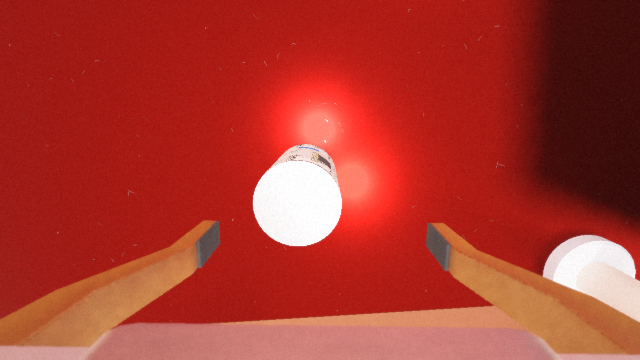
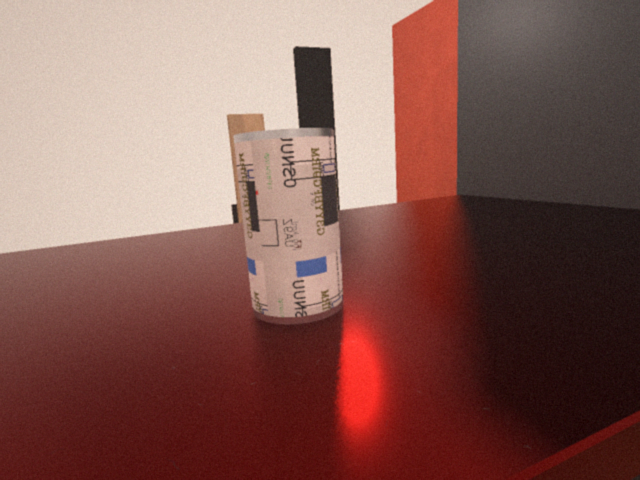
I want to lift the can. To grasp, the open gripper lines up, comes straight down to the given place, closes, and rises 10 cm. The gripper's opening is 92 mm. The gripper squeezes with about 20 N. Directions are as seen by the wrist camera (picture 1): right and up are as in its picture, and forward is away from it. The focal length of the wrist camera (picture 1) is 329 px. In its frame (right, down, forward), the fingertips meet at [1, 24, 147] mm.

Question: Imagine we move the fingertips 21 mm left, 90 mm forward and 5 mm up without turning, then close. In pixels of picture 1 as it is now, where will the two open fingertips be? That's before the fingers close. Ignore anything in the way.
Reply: [228, 204] and [356, 206]

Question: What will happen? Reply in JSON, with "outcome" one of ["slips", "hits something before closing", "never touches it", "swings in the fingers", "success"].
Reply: {"outcome": "never touches it"}

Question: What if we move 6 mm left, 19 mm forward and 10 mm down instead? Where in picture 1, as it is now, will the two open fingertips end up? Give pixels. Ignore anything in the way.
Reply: [220, 246] and [402, 247]

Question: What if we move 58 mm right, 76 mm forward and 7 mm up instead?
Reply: [339, 204] and [476, 205]
